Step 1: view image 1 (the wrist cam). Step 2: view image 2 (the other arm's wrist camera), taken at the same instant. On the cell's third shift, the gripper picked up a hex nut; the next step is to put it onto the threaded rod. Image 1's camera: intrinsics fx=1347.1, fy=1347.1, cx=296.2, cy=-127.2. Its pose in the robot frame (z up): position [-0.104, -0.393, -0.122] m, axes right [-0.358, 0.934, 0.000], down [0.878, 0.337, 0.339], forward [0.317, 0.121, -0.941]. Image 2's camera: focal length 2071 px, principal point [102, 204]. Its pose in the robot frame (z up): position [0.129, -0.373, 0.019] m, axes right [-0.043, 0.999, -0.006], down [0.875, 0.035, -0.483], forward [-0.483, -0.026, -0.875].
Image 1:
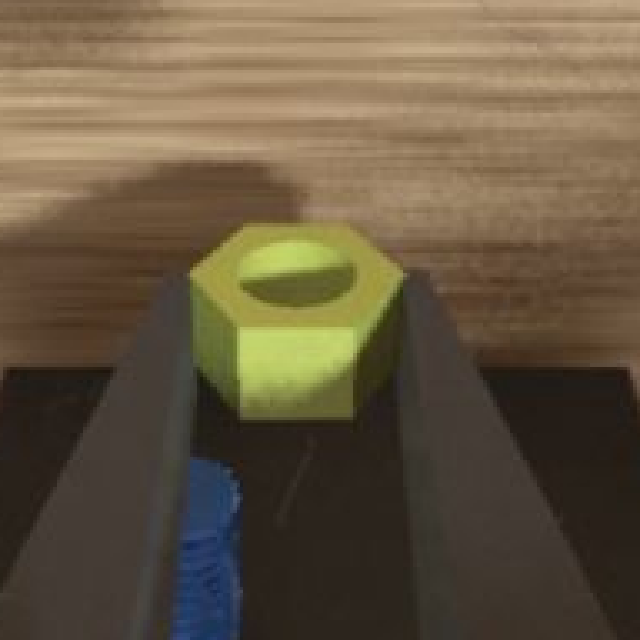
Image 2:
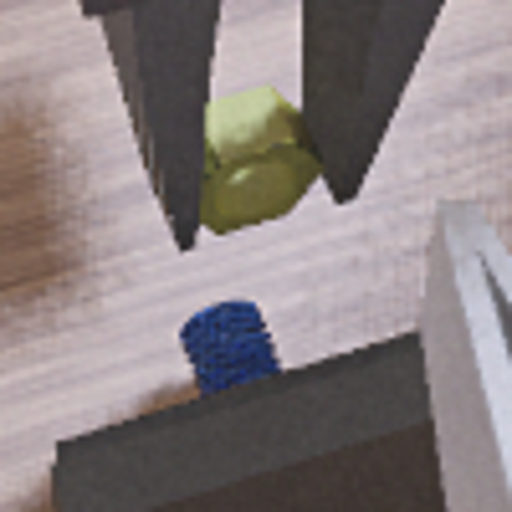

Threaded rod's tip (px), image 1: [184, 494]
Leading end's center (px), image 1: [296, 360]
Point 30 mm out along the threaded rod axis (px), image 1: [176, 261]
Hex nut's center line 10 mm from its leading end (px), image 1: [296, 275]
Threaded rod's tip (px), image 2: [217, 320]
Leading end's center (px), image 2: [255, 190]
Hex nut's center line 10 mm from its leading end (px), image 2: [231, 136]
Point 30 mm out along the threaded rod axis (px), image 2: [146, 141]
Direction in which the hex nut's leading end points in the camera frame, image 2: [0.32, 0.78, -0.54]
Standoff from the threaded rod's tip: 17.6 mm
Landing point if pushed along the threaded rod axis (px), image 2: [300, 295]
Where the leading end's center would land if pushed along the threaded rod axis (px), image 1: [296, 492]
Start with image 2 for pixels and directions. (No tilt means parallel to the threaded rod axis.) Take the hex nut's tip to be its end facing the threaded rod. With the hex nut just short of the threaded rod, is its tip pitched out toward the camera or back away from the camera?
Out toward the camera
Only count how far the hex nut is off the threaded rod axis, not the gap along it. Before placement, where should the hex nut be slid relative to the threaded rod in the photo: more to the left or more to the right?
It should be slid more to the left.
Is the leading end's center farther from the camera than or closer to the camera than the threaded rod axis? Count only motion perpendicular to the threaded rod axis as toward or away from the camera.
Farther
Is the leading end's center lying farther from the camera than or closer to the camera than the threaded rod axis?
Farther
